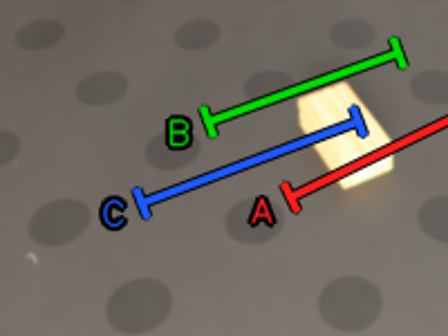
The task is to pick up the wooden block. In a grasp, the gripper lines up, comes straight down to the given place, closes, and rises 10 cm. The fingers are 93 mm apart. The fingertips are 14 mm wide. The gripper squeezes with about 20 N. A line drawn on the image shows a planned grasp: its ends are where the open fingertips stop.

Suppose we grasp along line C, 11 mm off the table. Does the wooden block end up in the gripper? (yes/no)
no
